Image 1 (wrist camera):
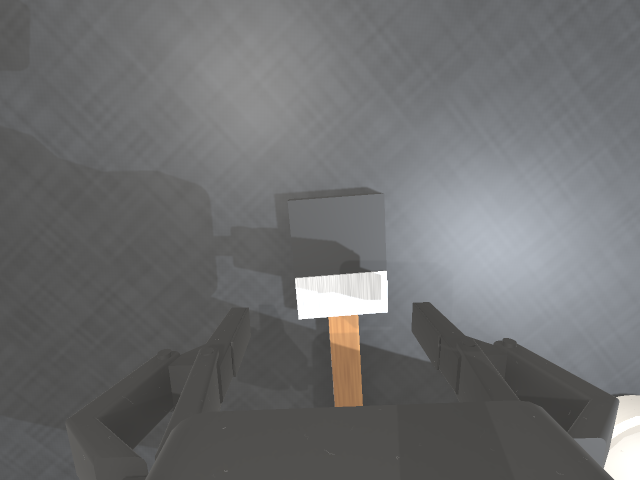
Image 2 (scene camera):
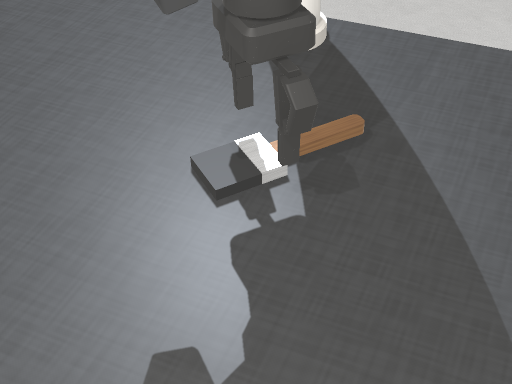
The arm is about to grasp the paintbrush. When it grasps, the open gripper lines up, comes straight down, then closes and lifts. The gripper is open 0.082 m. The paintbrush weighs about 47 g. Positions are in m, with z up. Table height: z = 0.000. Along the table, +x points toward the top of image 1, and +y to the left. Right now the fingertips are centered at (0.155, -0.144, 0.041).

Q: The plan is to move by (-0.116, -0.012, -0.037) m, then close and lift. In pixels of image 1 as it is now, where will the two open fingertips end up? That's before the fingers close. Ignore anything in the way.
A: (285, 449) and (401, 445)

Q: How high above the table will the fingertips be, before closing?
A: 0.003 m

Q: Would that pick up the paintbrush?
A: No

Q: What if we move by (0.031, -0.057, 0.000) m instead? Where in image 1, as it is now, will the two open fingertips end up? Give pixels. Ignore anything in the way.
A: (364, 262) and (529, 258)
